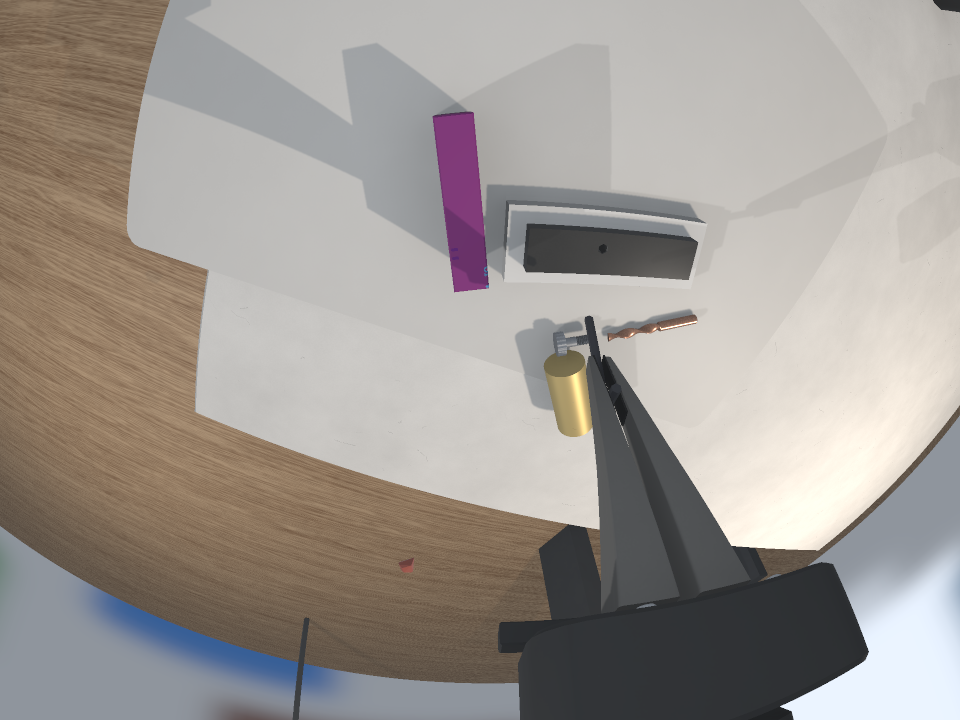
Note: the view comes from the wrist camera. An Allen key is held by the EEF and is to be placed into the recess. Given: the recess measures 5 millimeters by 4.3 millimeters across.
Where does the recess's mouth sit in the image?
(603, 248)
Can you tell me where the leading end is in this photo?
(588, 318)
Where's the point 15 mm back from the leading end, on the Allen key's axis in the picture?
(593, 343)
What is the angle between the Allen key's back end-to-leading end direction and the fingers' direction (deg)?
21°
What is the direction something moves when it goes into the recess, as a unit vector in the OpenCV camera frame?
[-0.08, -0.58, 0.81]
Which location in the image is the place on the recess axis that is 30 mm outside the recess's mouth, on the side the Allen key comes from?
(625, 272)
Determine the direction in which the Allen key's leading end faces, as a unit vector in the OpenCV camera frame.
[0.01, -0.83, 0.56]
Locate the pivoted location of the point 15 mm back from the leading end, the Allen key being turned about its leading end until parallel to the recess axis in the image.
(598, 334)
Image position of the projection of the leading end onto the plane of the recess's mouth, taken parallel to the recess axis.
(574, 294)
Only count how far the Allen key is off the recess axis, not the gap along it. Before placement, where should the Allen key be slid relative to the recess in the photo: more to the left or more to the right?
It should be slid more to the right.
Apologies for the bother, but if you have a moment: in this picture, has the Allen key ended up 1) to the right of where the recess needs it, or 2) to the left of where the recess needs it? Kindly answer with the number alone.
2
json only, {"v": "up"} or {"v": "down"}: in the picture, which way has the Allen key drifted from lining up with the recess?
{"v": "down"}
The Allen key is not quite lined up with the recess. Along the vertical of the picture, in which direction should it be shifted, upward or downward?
Upward
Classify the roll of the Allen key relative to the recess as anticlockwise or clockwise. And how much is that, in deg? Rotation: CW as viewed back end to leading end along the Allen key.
Hard to tell from this view: somewhere between 8° clockwise and 22° anticlockwise. A closer look or another angle would help.
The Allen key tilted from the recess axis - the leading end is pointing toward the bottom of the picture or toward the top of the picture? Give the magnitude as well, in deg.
up, 21°
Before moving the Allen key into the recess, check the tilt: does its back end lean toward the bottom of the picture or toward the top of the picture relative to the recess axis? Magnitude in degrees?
down, 21°
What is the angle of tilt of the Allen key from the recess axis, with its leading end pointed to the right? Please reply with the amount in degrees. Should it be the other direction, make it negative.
4
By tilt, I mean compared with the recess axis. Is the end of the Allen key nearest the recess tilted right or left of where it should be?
right
